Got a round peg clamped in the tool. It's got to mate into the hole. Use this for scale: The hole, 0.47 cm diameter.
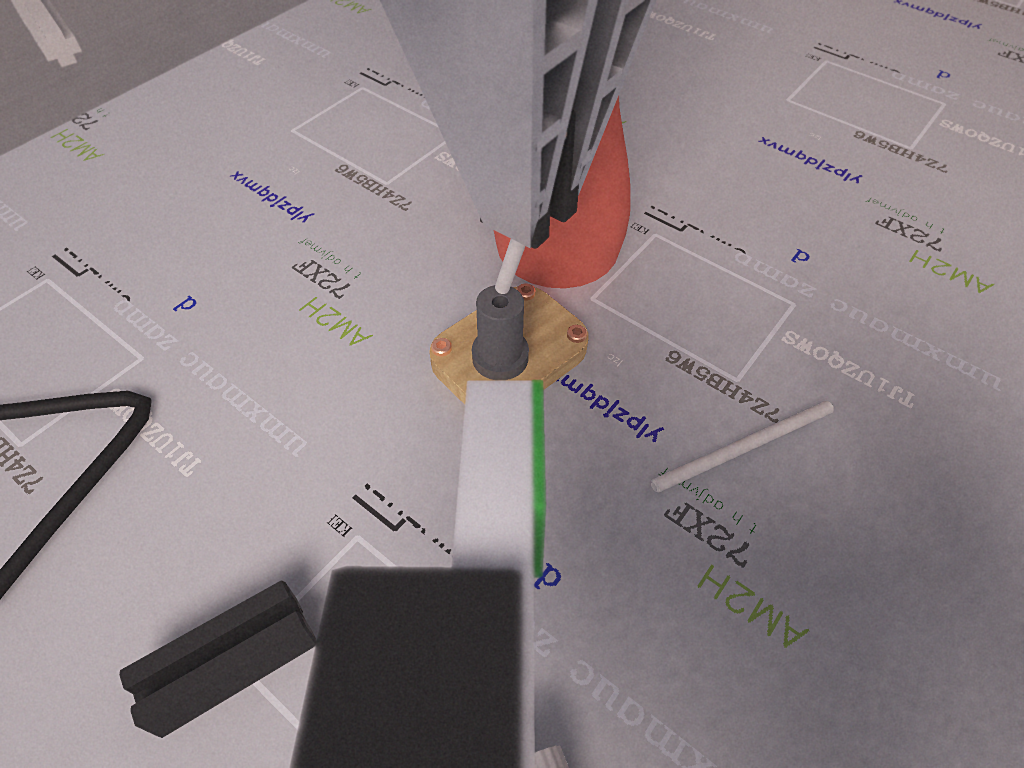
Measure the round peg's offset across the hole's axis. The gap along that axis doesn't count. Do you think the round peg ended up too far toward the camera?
No

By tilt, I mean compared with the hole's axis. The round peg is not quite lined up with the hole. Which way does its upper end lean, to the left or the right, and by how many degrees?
To the right, 10°

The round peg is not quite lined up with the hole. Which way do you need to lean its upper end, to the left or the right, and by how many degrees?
To the left, 10°

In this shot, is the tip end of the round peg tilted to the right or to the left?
It's tilted to the left.

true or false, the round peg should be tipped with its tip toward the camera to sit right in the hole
true

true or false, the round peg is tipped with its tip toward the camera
false
